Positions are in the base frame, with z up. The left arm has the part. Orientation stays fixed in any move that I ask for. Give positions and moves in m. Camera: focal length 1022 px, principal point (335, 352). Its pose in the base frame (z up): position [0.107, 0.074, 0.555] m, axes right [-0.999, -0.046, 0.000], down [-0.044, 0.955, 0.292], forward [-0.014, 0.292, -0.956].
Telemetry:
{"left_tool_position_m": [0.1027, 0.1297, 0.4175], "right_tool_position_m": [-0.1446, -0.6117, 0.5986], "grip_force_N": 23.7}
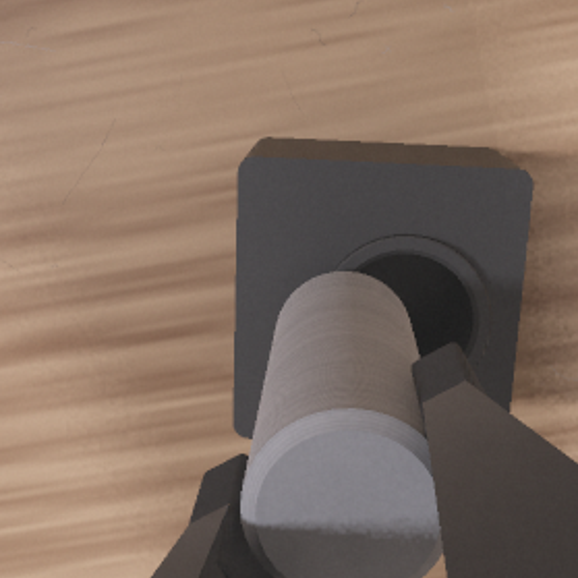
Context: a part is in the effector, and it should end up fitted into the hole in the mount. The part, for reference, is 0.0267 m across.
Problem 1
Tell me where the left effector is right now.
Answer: [0.1027, 0.1297, 0.4175]
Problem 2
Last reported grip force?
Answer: 23.7 N
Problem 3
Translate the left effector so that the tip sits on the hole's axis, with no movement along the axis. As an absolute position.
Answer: [0.0907, 0.1272, 0.4175]
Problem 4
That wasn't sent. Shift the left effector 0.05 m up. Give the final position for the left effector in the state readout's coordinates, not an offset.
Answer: [0.1027, 0.1297, 0.4675]
